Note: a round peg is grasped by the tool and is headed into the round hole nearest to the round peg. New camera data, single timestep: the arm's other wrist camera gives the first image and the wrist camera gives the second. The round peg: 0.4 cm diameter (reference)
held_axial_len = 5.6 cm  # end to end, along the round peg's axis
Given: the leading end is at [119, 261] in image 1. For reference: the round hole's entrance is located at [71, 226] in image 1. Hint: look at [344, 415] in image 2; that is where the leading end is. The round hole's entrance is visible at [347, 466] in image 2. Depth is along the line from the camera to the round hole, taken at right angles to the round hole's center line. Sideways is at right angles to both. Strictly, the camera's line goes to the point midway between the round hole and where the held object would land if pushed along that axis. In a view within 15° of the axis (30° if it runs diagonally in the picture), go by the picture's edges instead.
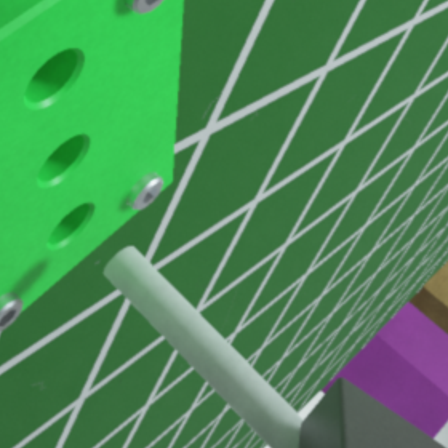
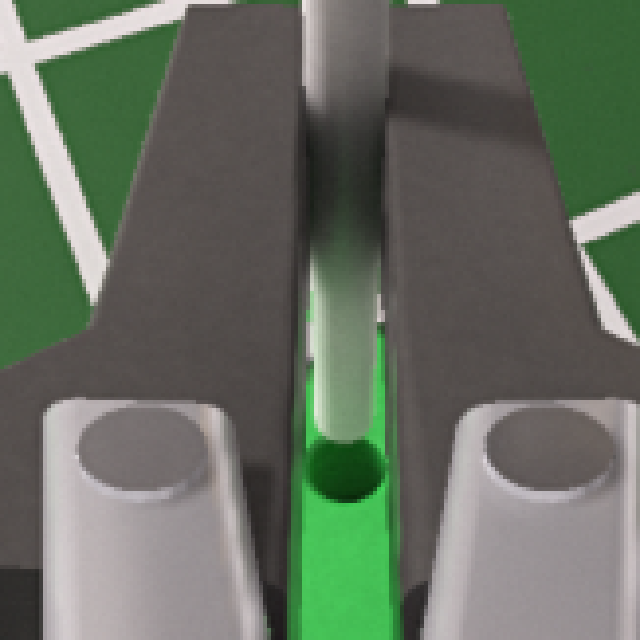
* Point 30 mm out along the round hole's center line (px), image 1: [290, 424]
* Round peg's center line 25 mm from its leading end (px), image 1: [291, 438]
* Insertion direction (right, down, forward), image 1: [-0.76, -0.60, 0.24]
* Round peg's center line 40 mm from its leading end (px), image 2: [345, 123]
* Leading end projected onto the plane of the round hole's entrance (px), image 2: [347, 450]
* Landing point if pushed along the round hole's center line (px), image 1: [78, 224]

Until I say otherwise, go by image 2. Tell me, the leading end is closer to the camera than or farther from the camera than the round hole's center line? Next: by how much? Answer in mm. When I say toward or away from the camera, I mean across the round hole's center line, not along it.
Farther, 1.3 mm

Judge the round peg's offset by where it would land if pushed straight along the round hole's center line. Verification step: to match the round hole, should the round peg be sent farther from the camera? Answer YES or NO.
NO

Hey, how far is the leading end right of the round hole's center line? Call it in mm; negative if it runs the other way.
+0.1

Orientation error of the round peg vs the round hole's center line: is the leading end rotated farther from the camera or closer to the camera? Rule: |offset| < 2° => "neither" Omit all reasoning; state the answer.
Farther
